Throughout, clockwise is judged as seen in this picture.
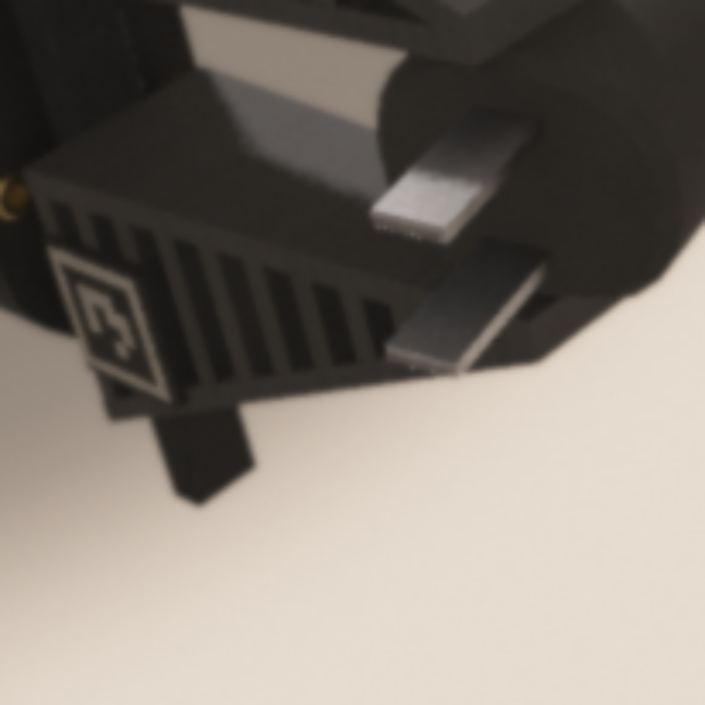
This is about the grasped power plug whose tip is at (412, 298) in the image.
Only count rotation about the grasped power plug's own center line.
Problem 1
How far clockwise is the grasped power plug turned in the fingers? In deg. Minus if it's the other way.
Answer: 8
